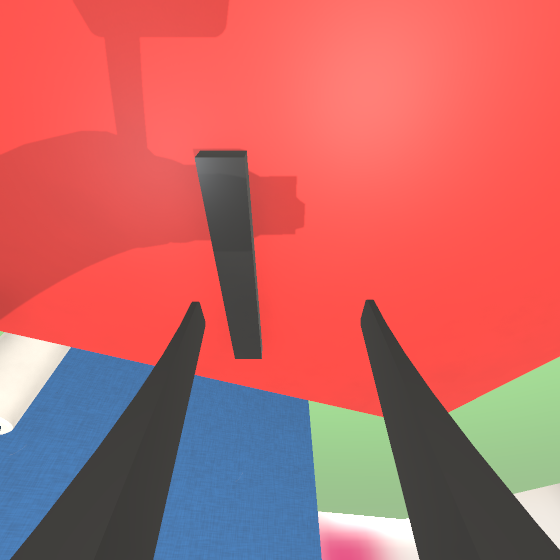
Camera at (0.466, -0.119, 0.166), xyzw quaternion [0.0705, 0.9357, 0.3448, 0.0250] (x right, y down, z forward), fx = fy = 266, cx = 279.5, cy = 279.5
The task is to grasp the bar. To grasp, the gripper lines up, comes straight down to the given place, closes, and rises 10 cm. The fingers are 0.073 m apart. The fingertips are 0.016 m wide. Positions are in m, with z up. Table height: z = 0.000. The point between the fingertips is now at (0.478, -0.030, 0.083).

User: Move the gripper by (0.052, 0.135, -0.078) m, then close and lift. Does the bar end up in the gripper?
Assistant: Yes.
